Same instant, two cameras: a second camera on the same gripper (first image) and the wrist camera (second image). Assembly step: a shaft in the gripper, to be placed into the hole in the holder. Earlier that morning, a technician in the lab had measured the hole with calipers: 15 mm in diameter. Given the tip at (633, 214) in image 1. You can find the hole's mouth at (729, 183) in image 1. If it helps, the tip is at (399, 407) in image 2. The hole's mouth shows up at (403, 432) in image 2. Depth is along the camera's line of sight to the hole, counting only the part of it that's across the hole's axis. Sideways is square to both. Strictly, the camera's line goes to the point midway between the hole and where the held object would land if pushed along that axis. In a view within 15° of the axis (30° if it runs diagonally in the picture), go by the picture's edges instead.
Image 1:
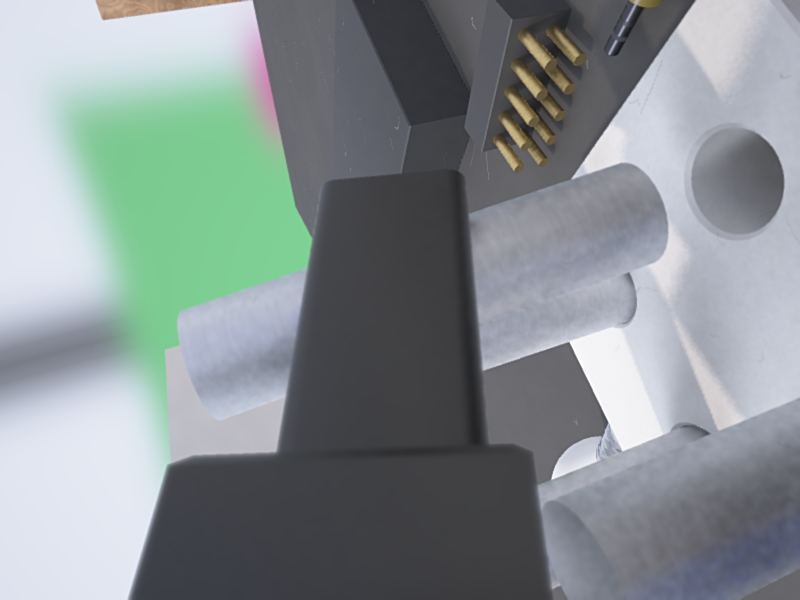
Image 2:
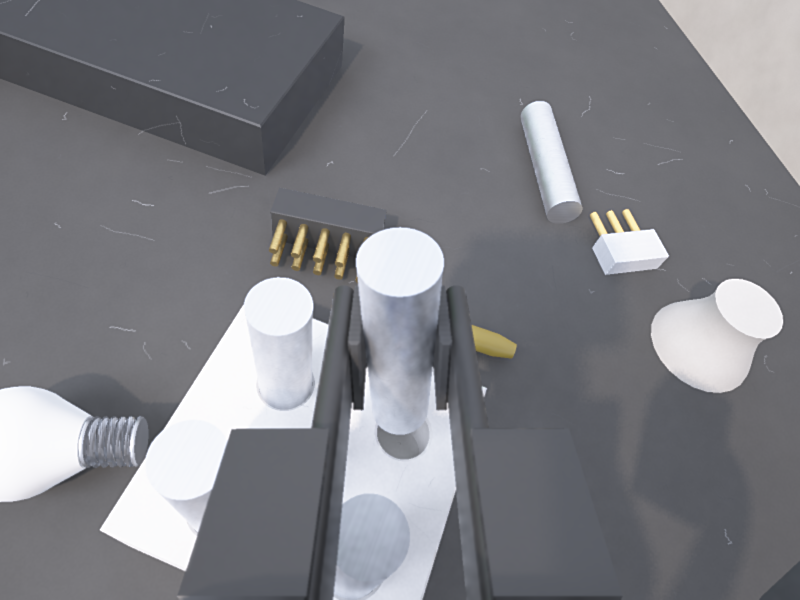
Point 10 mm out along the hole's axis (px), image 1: (671, 199)
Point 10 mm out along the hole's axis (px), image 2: (409, 419)
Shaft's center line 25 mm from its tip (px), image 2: (399, 362)
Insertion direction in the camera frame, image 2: [-0.14, 0.52, 0.84]
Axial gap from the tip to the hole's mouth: 13.6 mm
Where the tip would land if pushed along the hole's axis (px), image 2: (393, 424)
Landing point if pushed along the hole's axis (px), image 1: (710, 192)

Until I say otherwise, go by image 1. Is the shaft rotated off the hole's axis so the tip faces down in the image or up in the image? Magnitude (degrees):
4° up

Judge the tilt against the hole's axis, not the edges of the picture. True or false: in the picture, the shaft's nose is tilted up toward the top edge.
True

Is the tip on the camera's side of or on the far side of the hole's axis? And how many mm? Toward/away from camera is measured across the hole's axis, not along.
3.5 mm to the far side

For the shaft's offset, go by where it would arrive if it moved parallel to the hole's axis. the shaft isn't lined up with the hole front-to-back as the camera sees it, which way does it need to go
forward, toward the camera

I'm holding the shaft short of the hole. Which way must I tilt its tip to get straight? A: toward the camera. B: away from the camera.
B

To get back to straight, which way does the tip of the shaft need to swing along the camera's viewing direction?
Away from the camera
